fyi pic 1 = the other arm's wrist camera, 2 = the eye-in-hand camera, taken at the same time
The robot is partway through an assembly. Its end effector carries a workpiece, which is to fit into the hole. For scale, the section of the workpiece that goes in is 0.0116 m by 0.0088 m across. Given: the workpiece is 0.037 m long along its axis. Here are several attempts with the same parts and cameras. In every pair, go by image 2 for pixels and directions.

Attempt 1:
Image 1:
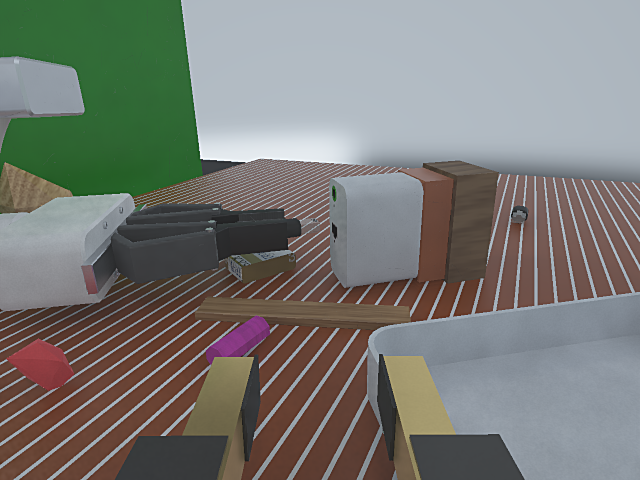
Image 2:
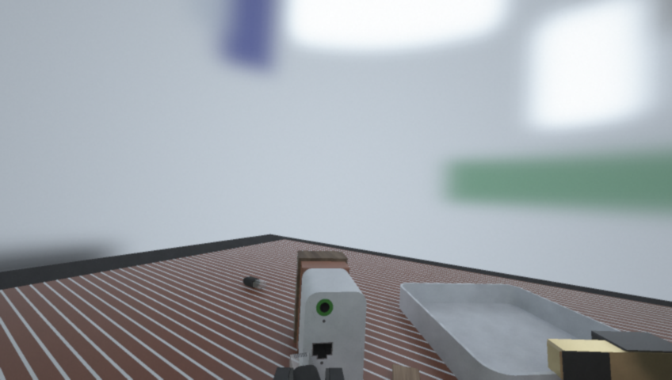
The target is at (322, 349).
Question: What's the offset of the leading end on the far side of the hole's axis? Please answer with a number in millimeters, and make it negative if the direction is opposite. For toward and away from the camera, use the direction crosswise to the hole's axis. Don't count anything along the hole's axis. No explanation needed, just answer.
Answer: -3.1

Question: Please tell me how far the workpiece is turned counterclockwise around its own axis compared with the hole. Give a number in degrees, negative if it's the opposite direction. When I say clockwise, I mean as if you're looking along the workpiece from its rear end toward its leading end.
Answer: 0.0
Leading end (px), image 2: (299, 358)
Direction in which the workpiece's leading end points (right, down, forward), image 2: [-0.30, 0.02, 0.95]
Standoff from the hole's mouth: 8.9 mm

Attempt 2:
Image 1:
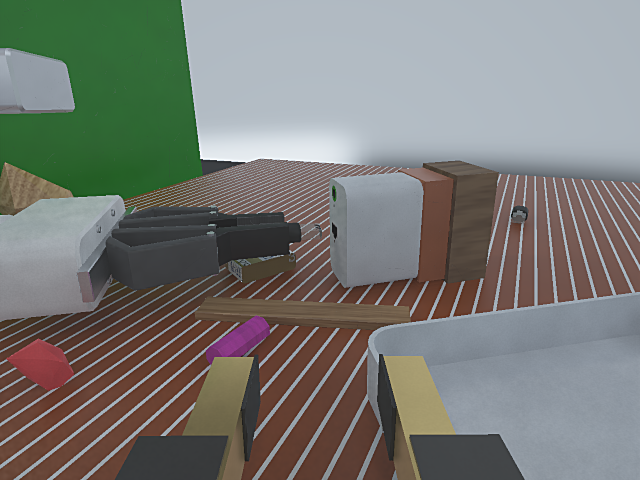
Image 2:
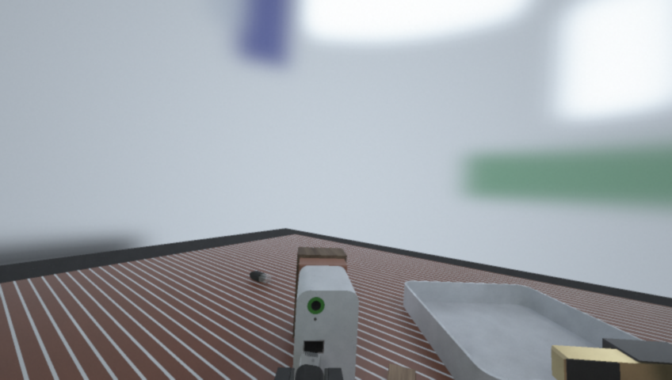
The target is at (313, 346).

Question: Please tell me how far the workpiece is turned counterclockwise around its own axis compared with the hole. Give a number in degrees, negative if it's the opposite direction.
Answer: -8.1
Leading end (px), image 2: (310, 357)
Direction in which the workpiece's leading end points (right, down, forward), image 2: [-0.07, 0.02, 1.00]
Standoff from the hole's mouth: 9.9 mm

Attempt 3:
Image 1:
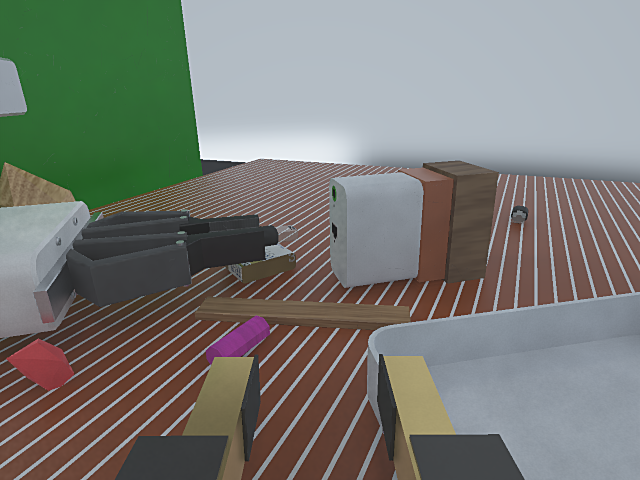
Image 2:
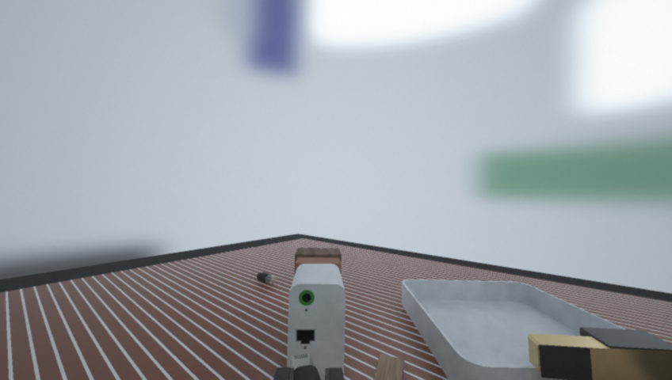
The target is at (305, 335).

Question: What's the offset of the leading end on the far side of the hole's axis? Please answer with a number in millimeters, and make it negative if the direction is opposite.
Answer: -1.2

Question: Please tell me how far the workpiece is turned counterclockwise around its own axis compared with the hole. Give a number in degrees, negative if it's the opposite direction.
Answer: -1.6
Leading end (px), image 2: (300, 359)
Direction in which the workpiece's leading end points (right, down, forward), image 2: [-0.29, 0.05, 0.96]
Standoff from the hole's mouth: 28.8 mm
